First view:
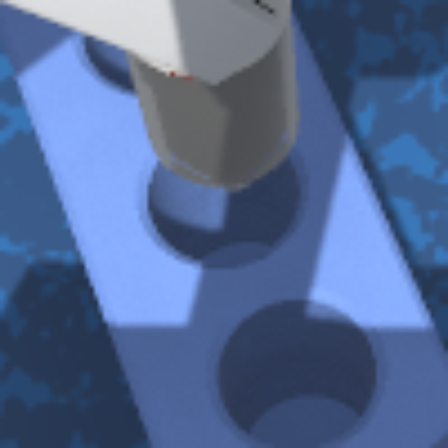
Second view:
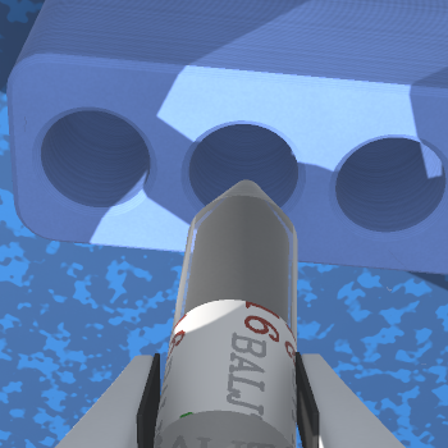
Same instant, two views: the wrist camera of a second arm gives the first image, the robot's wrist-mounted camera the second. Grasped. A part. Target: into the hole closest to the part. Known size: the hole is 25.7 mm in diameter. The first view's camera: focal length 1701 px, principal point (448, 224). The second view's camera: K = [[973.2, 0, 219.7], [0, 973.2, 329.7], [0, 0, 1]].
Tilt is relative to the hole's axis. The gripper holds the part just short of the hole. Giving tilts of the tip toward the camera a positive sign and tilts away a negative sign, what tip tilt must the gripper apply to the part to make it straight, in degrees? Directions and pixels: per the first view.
+2°

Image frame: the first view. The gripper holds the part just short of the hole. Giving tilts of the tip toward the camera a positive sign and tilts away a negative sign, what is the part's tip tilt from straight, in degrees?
-2°

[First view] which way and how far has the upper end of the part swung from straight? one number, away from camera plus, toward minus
-2°

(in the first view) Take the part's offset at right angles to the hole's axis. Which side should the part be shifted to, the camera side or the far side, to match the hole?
The camera side, 1.4 mm.

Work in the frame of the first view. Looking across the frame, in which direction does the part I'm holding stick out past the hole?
To the right.
